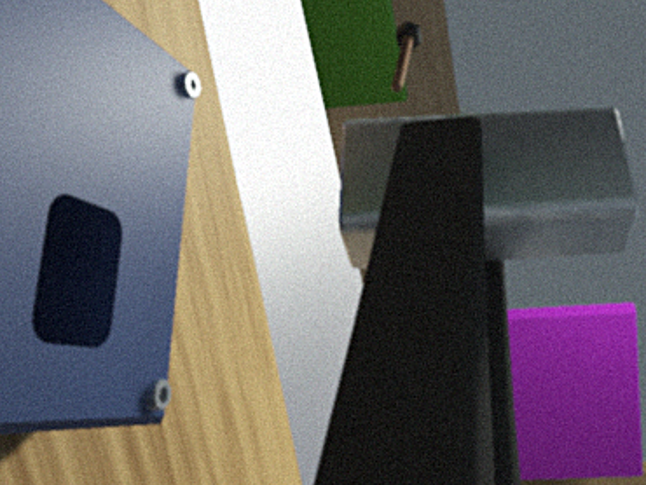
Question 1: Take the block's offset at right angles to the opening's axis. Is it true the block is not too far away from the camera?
No

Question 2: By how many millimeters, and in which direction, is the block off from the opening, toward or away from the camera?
3.3 mm away from the camera

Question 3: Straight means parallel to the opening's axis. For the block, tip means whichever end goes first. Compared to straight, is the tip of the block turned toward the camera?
Yes

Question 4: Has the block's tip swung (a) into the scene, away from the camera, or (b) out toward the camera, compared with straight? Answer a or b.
b

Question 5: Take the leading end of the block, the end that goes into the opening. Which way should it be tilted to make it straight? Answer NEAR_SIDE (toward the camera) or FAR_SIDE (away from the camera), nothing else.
FAR_SIDE

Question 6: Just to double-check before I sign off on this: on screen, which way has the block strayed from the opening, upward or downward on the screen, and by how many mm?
Upward, 9.8 mm

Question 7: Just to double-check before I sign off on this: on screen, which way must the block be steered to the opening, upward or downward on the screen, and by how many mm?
Downward, 9.8 mm

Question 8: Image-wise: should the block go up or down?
Down
